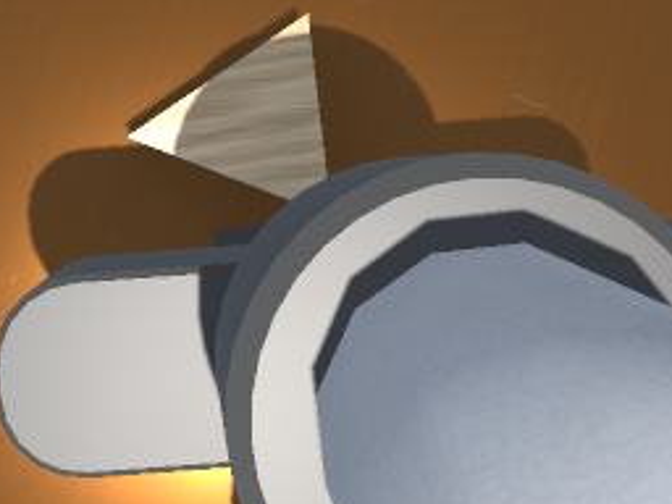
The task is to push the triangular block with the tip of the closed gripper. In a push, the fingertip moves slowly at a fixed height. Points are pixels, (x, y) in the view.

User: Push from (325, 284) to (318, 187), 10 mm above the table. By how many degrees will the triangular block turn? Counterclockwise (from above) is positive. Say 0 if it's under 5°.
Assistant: 14
